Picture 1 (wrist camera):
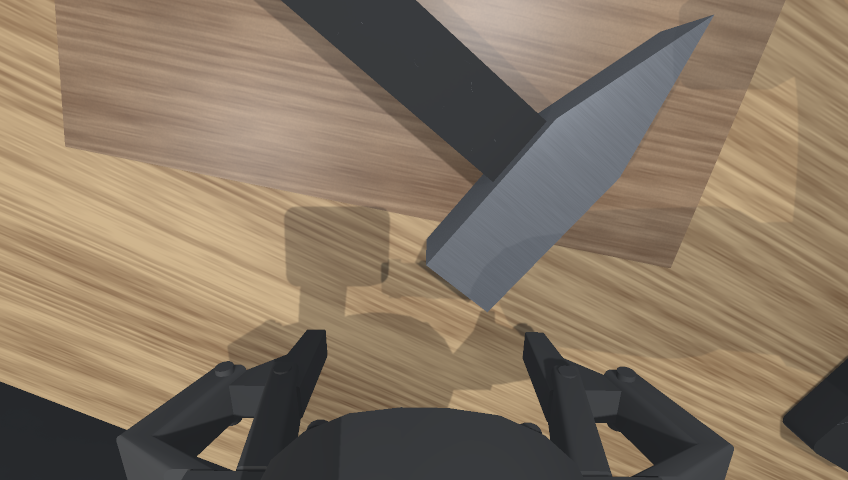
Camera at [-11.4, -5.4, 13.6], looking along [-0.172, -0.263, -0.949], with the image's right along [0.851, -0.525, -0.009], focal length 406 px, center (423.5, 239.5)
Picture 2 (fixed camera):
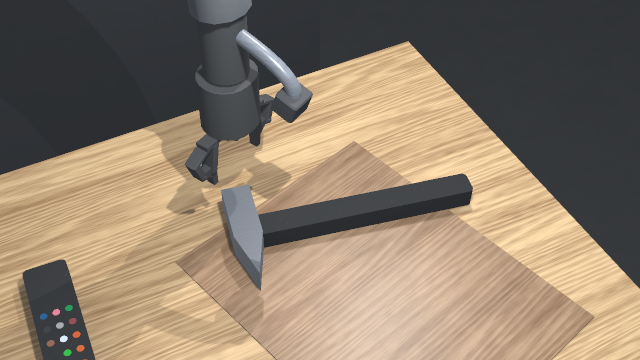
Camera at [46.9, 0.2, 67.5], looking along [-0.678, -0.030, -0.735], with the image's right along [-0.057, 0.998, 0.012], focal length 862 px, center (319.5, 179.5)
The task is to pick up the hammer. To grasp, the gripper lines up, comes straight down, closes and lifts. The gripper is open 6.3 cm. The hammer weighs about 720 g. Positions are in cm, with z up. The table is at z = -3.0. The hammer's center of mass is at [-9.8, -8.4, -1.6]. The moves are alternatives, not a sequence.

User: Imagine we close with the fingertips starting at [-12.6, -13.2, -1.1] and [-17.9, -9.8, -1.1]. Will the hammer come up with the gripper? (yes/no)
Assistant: no

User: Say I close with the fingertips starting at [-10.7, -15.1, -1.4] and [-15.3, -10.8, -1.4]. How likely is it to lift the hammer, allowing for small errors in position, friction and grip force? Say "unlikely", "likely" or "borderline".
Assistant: unlikely

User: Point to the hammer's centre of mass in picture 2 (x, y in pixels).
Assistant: [259, 226]
